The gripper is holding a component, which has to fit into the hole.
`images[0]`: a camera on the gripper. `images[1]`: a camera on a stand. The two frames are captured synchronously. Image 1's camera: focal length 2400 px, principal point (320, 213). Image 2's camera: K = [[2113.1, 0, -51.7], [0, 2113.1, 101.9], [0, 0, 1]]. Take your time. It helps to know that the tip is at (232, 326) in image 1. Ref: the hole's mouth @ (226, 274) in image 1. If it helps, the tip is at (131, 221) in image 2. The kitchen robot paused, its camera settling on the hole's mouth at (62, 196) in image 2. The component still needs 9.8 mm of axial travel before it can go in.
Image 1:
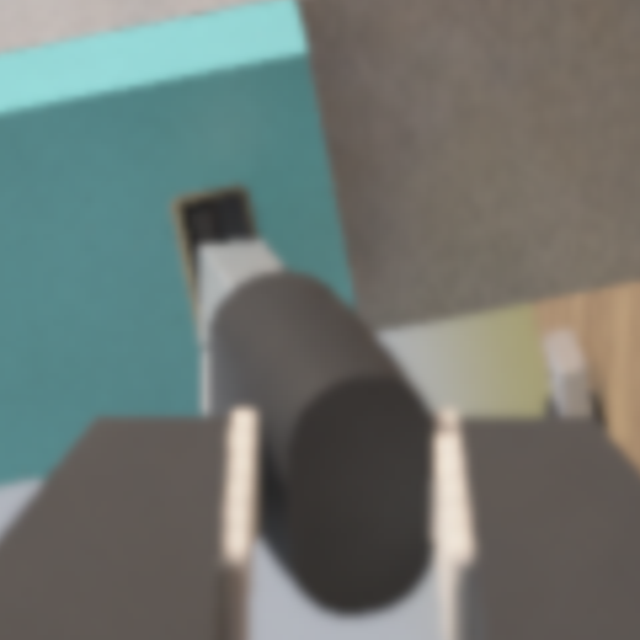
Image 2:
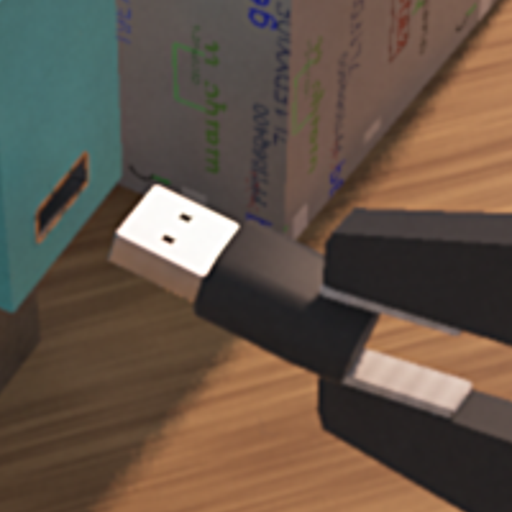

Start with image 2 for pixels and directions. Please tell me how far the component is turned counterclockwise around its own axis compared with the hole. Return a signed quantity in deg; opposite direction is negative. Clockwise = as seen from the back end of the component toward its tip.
-10

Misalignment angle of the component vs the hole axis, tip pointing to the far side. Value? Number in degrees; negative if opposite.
-10

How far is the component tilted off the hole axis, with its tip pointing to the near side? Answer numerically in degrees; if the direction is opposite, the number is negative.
10

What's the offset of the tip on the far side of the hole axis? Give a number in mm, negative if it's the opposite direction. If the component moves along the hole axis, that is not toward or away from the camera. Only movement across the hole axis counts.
0.0

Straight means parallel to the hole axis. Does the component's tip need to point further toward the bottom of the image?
Yes

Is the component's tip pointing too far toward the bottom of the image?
No
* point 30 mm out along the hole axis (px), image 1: (244, 453)
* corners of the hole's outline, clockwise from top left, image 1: (177, 202), (242, 189), (273, 344), (210, 356)
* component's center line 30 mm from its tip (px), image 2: (354, 331)
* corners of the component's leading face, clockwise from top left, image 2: (155, 184), (146, 211), (106, 260), (115, 232)
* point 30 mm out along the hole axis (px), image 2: (281, 274)
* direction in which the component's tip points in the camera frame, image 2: [-0.86, -0.42, 0.29]
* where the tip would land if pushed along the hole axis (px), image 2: (62, 197)
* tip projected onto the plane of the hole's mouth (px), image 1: (226, 274)

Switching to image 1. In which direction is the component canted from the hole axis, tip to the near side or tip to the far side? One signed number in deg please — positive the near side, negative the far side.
-3

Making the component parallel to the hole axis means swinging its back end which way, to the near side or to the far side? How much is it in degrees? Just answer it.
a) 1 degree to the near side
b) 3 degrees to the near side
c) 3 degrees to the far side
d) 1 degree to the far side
c
